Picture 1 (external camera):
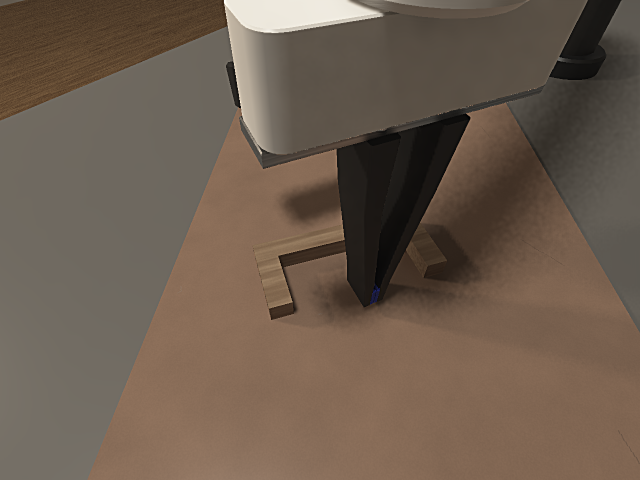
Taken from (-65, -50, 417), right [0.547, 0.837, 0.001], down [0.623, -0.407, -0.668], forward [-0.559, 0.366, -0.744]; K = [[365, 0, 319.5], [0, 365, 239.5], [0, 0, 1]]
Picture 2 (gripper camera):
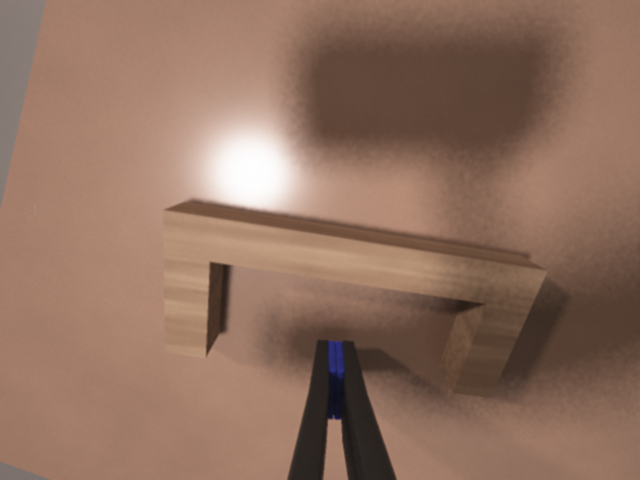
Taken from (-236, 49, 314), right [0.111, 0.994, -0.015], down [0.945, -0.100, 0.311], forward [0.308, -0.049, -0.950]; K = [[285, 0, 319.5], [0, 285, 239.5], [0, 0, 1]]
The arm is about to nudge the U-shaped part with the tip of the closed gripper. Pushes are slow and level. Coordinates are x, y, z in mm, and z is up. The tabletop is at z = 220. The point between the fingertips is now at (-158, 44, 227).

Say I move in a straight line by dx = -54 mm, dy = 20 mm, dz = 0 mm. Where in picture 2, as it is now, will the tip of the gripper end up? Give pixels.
(380, 221)

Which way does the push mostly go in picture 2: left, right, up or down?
up

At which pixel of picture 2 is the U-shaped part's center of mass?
(347, 281)

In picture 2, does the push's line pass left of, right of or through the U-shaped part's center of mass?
Right of it

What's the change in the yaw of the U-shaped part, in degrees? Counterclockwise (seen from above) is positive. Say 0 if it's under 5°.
7

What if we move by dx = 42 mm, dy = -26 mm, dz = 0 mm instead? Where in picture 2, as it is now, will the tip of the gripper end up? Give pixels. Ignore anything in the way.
(283, 448)

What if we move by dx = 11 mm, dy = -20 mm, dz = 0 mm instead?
(285, 390)

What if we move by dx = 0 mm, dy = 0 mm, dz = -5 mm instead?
(333, 354)
